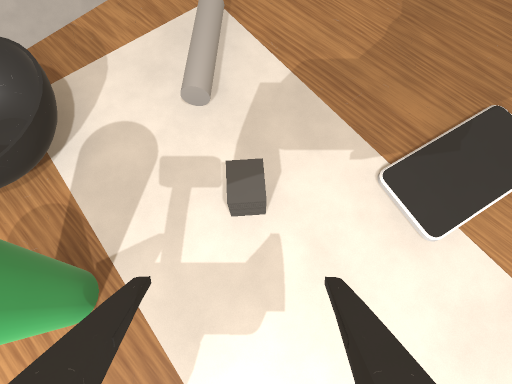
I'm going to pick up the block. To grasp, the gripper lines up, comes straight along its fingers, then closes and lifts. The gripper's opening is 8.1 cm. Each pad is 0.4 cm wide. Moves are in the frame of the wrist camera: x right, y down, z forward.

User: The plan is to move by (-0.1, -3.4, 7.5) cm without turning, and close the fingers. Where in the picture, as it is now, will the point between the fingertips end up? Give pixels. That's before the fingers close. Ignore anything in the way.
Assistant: (243, 202)

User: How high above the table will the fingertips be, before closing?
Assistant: 4.1 cm

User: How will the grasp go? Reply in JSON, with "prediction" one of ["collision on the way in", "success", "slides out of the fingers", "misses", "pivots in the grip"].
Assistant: {"prediction": "misses"}

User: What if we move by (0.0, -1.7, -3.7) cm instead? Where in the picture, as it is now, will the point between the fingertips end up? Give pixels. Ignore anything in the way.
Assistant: (230, 264)

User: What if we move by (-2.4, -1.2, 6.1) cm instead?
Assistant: (208, 234)

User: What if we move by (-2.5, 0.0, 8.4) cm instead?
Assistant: (211, 246)

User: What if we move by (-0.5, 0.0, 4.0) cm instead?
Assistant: (233, 259)
